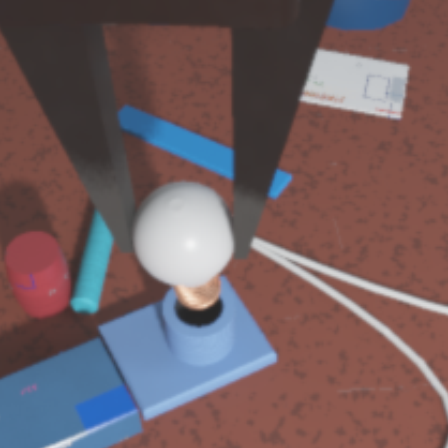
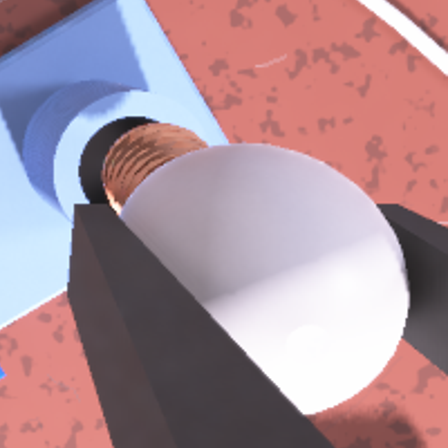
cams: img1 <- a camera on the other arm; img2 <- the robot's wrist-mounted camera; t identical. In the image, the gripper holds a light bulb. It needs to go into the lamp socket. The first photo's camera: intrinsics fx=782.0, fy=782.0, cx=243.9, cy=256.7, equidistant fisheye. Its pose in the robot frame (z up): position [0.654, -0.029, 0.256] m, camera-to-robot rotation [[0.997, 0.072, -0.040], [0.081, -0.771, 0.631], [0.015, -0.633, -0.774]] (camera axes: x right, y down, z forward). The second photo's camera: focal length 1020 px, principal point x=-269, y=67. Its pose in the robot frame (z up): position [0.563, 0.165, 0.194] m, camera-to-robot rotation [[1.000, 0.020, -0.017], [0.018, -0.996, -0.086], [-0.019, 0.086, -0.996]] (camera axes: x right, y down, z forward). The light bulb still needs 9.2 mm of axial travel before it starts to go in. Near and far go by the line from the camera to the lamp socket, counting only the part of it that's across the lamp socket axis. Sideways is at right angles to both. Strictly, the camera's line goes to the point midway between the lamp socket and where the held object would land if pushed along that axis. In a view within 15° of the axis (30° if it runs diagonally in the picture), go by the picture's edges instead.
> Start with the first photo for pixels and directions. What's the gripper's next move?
Tilt the light bulb's tail end 6° to the right and 9° further from the camera, pivoting on its leading end. Move the light bulb 1.5 mm nearer to the camera. Then push it straight in.
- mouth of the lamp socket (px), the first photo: x=198, y=306
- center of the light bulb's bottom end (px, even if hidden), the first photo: x=198, y=288
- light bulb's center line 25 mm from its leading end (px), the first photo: x=188, y=252
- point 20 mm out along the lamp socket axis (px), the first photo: x=197, y=272
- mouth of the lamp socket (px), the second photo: x=133, y=170
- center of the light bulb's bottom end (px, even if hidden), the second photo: x=155, y=171
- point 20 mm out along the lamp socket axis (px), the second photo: x=184, y=195
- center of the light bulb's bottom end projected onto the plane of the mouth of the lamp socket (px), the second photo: x=133, y=160
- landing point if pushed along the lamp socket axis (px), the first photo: x=198, y=303
